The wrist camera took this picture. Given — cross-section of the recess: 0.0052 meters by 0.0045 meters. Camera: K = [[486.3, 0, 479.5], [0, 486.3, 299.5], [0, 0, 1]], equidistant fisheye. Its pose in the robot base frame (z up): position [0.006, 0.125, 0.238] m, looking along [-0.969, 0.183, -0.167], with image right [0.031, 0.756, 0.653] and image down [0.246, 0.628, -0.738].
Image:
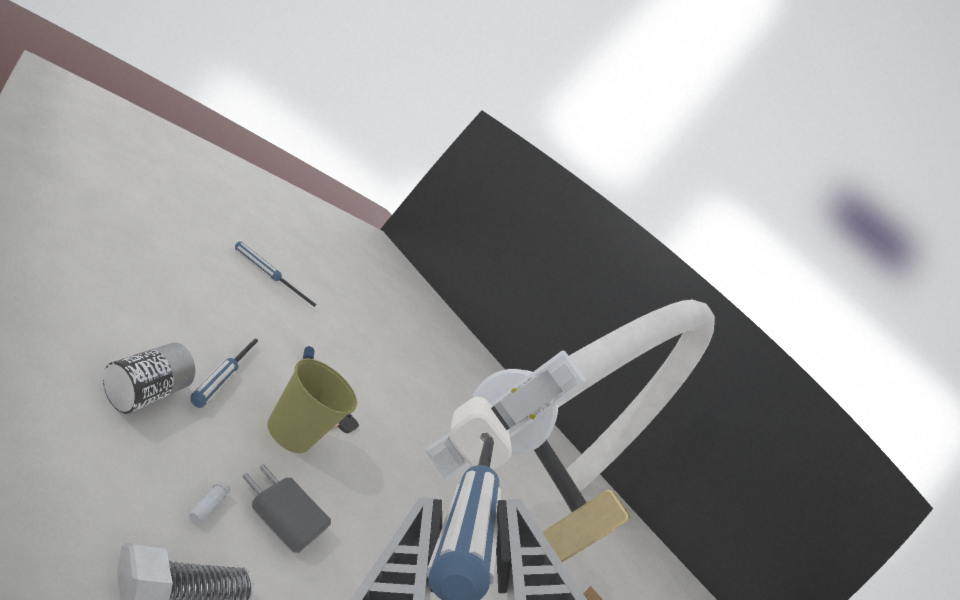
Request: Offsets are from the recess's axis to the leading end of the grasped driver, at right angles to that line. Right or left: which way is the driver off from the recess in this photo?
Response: It's off to the right.
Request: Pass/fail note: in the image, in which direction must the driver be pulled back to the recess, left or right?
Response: Left
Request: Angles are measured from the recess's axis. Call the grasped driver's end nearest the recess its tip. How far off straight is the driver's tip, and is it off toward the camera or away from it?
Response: 8°, away from the camera
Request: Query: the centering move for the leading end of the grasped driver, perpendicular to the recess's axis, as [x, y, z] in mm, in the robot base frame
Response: [0.5, 0.9, -3.6]
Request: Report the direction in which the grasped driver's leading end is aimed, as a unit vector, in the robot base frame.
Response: [-0.95, 0.26, -0.15]
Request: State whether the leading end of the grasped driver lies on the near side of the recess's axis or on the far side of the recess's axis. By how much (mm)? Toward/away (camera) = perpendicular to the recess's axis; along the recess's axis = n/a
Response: 3 mm to the near side
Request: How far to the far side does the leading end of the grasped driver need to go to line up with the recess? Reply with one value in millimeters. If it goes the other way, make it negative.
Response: 3
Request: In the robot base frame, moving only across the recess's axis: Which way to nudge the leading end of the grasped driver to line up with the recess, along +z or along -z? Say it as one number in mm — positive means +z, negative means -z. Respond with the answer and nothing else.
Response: -4
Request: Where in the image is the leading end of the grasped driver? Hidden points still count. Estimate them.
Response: (489, 440)
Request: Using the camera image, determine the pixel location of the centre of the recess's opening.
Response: (485, 437)
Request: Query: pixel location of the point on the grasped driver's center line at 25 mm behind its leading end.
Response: (486, 456)
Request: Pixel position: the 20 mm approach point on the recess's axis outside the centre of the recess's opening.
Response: (485, 454)
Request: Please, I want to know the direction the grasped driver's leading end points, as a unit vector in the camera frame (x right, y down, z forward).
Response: [0.07, 0.04, 1.00]
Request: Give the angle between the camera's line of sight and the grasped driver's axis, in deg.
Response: 14
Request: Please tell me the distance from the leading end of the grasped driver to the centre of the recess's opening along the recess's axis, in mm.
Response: 13
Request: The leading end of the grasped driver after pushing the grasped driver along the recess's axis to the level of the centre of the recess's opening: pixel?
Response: (488, 431)
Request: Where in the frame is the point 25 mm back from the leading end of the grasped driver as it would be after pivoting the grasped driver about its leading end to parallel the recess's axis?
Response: (490, 463)
